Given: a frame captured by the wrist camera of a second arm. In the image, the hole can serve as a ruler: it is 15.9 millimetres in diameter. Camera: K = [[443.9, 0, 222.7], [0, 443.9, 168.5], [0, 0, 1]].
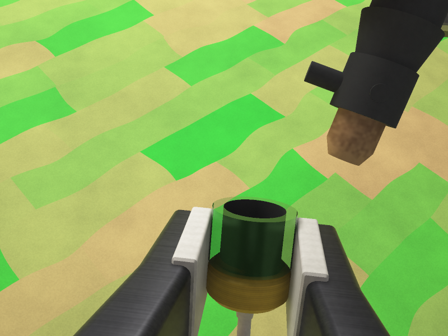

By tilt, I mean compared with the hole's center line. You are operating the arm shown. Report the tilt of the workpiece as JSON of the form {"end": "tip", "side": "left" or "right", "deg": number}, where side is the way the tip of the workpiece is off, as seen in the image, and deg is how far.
{"end": "tip", "side": "left", "deg": 15.5}
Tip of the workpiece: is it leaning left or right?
Left.
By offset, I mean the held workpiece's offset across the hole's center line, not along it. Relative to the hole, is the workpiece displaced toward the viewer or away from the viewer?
Away from the viewer
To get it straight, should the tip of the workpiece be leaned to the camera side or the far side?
Lean it 3.9° to the far side.
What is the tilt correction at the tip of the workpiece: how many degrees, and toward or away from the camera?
3.9° away from the camera
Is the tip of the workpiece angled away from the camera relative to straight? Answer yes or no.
no
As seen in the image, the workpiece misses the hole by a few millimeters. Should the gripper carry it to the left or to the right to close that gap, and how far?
To the left, 21.9 mm
